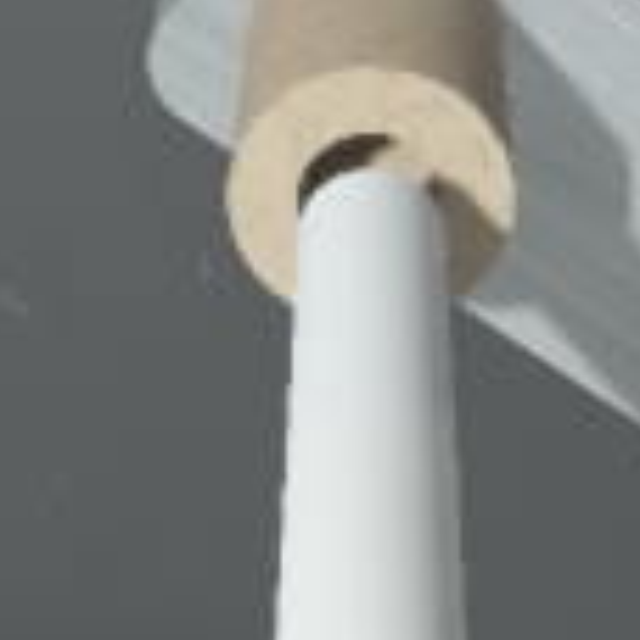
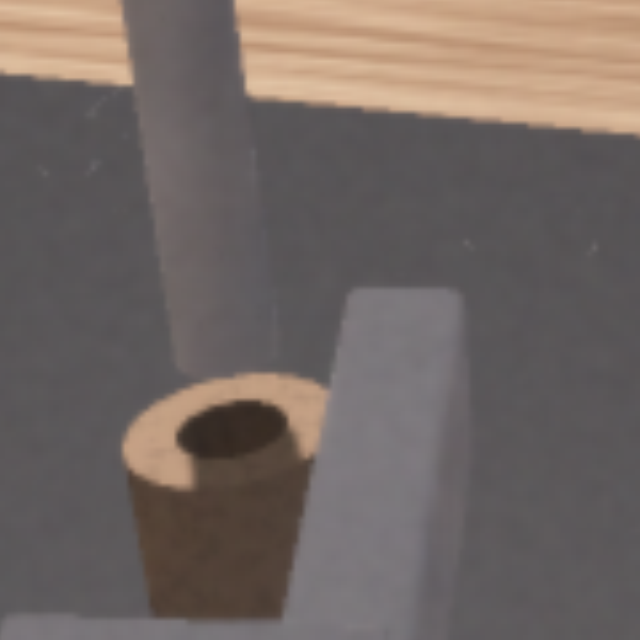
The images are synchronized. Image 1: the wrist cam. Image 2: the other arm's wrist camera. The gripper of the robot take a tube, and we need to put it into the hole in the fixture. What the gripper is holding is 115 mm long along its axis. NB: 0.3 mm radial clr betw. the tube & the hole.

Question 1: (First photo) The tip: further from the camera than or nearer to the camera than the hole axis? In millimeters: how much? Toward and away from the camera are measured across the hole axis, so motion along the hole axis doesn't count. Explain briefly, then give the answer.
The first photo: tip at (371, 235), hole at (370, 200)
The second photo: tip at (227, 352), hole at (231, 429)
Let g be the gap along the axis, d the offset away from the first photo's camera, and s the offset to the right in the first photo
s ≈ 0.1 mm
In the first photo it looks 2.8 mm out along the axis: 0.43 g + 0.9 d = 2.8
In the second photo it looks 8.3 mm out along the axis: 0.87 g - 0.38 d - 0.32 s = 8.3
Solving: g = 9.0 mm, d = -1.2 mm
Final answer: Nearer, 1.2 mm
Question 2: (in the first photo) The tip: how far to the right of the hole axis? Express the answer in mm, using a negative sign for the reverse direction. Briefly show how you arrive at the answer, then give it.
Tip at (371, 235), hole at (370, 200)
Gap along the axis ≈ 9.1 mm
Pushed straight in, it lands at (372, 187)
Its miss has a component of 1.7 px to the right
Scale that way ≈ 11.81 px/mm
Offset = 1.7 / 11.81 = 0.1 mm
Final answer: 0.1
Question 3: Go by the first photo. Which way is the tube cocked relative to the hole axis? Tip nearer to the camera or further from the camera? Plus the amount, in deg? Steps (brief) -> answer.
If it were straight, the tube would be seen about 26° from end-on
It's seen about 26° from end-on
Its tail end leans 26 - 26 = 0°
Final answer: 0 degrees
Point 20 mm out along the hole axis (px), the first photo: (367, 310)
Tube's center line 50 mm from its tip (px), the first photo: (370, 564)
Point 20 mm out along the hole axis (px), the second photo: (206, 270)
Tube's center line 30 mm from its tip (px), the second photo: (192, 106)
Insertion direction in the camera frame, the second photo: [0.09, 0.94, 0.32]
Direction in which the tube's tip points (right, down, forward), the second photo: [0.08, 0.95, 0.31]
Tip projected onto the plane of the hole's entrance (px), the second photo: (239, 423)
